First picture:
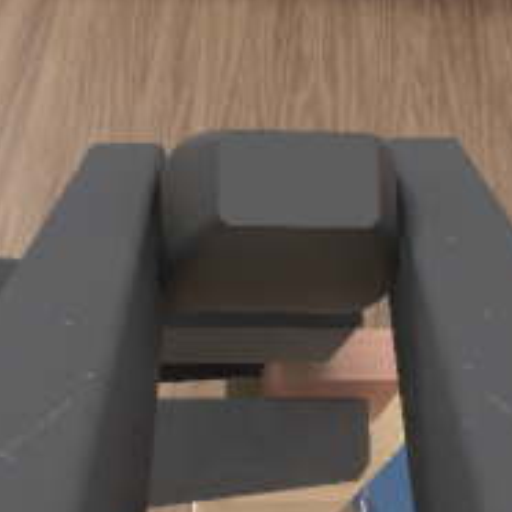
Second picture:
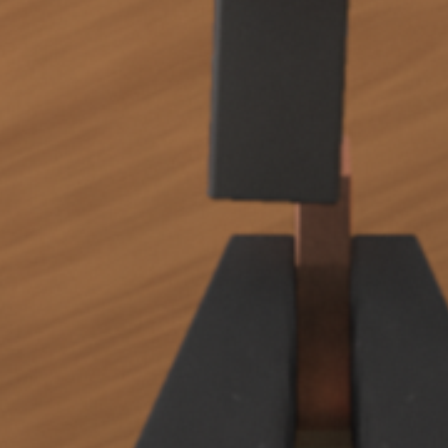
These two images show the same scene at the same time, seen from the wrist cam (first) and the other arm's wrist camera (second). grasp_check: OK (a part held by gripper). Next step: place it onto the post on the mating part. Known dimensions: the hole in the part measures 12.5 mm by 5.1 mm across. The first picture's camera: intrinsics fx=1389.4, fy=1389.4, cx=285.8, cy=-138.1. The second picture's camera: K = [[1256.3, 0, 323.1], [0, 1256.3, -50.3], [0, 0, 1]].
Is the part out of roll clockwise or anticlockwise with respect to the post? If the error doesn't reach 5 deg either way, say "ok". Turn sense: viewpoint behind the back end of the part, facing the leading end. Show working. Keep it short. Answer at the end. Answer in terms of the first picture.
Across its leading end, its midline runs from (145, 309) to (329, 310)
Matched to the post, that would run from (145, 309) to (329, 311)
So it's rolled about 0°
=> ok
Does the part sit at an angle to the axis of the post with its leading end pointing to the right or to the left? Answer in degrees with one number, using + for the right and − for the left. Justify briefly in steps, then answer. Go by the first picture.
Leading end at (238, 310)
30 mm back along its center line: (278, 222)
If it were straight, that would be at (265, 204)
The difference has a component of 13.3 px to the right
At about 13.89 px/mm, that's 13.3 / 13.89 = 1.0 mm
Its back end leans asin(1.0 / 30) = 2° that way, so its leading end points to the left
=> -2
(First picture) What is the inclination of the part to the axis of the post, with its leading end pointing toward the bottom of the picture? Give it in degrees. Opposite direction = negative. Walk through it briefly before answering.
Leading end at (238, 310)
30 mm back along its center line: (278, 222)
If it were straight, that would be at (265, 204)
The difference has a component of 17.9 px toward the bottom of the picture
At about 13.69 px/mm, that's 17.9 / 13.69 = 1.3 mm
Its back end leans asin(1.3 / 30) = 2° that way, so its leading end points toward the top of the picture
=> -2
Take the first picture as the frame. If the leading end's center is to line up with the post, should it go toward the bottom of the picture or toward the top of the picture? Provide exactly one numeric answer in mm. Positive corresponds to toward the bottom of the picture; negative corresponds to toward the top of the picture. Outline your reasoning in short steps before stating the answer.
Leading end at (238, 310), post at (343, 353)
Gap along the axis ≈ 1.3 mm
Pushed straight on, it lands at (237, 313)
Its miss has a component of 37.5 px toward the top of the picture
Scale that way ≈ 11.34 px/mm
Offset = 37.5 / 11.34 = 3.3 mm
=> 3.3
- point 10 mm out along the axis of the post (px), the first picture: (359, 326)
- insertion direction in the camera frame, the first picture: [-0.09, 0.53, 0.85]
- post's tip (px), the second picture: (323, 154)
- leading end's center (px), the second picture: (277, 172)
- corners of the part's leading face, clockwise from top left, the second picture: (224, 143), (337, 148), (340, 206), (205, 201)
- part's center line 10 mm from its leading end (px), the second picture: (282, 41)
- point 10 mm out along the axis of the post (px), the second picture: (323, 35)
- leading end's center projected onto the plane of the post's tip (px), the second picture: (277, 189)
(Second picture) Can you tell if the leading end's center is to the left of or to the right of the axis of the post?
left
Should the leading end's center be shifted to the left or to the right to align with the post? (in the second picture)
right
